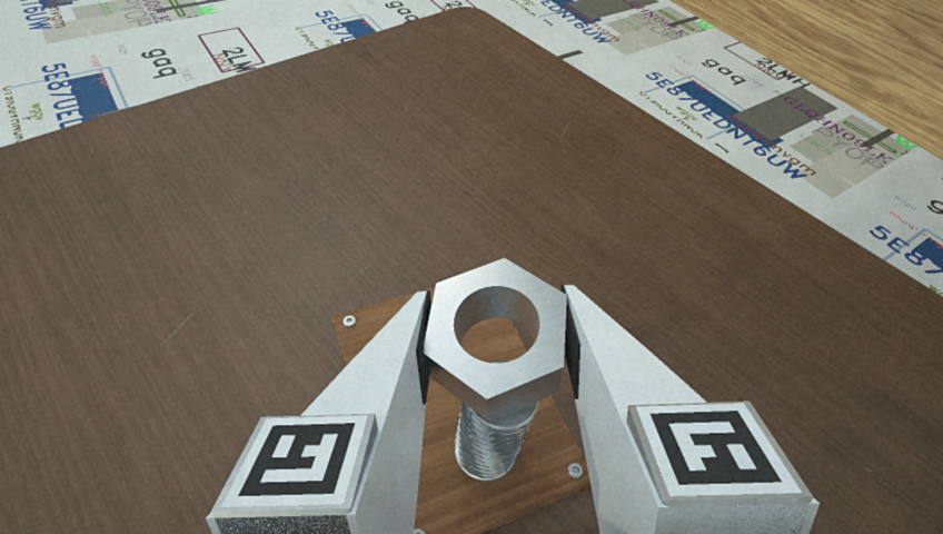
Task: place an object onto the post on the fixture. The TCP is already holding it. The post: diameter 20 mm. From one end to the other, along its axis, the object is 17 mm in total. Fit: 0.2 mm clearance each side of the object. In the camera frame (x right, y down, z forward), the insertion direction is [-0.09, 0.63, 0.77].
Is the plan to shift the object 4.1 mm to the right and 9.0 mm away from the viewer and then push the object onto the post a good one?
No. That move goes the wrong way. Swing the object's back end 7° to the right and 8° away from the viewer, pivoting on its lower end. Shift the object 4.1 mm to the right and 9.0 mm toward the viewer. Then push it straight on.
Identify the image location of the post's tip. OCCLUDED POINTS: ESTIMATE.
[502, 392]
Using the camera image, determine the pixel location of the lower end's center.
[497, 352]
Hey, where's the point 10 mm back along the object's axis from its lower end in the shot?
[496, 335]
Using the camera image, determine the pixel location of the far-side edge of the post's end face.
[510, 362]
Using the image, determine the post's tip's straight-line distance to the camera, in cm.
13.7 cm
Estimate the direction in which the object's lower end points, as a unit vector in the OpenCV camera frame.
[0.06, 0.55, 0.84]
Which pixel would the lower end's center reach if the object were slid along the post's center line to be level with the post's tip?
[496, 358]
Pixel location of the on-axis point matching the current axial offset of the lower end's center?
[504, 386]
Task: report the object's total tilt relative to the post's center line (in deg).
10
